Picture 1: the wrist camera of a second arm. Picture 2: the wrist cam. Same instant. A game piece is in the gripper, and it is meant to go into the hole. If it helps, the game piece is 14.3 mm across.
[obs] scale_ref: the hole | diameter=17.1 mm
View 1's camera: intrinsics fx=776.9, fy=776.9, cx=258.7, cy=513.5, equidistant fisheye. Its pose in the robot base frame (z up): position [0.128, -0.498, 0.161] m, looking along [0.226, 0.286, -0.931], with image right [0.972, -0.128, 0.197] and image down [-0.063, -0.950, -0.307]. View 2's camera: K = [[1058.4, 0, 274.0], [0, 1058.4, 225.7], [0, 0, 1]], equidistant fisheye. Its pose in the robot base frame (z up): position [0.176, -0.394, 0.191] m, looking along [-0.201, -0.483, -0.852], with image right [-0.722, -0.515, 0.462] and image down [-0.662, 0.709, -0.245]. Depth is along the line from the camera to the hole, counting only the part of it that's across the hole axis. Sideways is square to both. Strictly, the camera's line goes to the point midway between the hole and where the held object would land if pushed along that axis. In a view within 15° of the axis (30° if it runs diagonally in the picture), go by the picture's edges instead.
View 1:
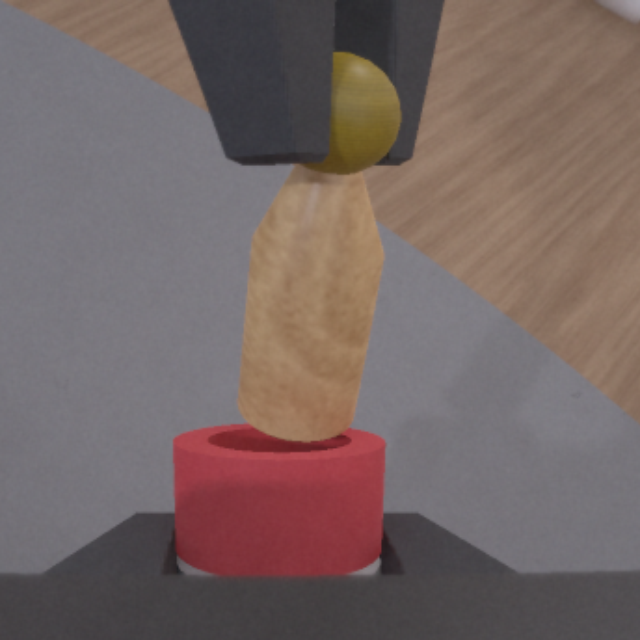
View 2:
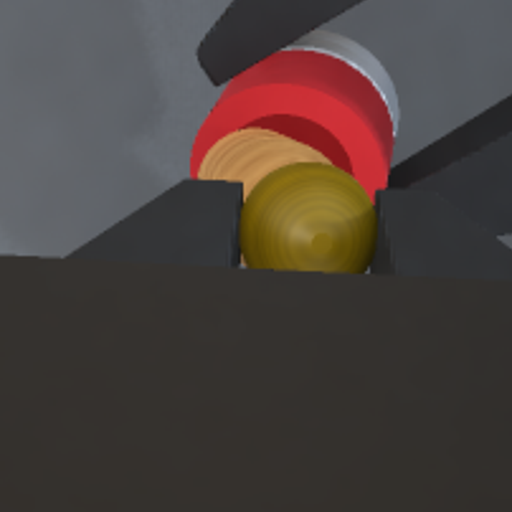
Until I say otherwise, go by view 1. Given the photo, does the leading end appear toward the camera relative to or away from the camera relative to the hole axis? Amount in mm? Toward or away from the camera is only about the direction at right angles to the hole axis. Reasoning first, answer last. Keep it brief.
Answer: View 1: leading end at [295, 409], hole at [279, 438]
View 2: leading end at [253, 184], hole at [286, 177]
Let g be the gap along the axis, d the offset away from view 1's camera, and s the offset to the right in view 1
s ≈ 1.9 mm
In view 1 it looks 3.6 mm out along the axis: 0.98 g + 0.17 d = 3.6
In view 2 it looks -3.4 mm across the axis (right is positive): -0.63 d - 0.78 s = -3.4
Solving: g = 3.1 mm, d = 3.0 mm
Answer: 3.0 mm away
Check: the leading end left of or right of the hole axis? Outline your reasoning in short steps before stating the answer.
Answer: Leading end at [295, 409], hole at [279, 438]
Gap along the axis ≈ 3.1 mm
Pushed straight in, it lands at [295, 434]
Its miss has a component of 16.1 px right
Scale that way ≈ 8.3 px/mm
Offset = 16.1 / 8.3 = 1.9 mm
Answer: right
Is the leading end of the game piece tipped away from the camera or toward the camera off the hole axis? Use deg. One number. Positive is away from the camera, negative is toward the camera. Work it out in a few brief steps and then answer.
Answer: If it were straight, the game piece would be seen about 82° from end-on
It's seen about 56° from end-on
Its rear end leans 82 - 56 = 26° toward the camera, so its leading end points away from the camera
Answer: 26
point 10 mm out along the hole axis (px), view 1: [279, 354]
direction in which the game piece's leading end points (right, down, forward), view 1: [-0.09, 0.74, 0.67]
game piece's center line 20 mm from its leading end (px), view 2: [279, 207]
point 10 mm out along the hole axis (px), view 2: [272, 212]
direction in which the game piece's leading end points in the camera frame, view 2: [-0.16, -0.15, 0.98]
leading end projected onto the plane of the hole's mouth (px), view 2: [258, 174]
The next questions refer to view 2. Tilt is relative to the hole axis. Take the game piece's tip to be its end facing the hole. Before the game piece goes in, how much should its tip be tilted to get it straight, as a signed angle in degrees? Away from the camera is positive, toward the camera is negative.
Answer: -25°
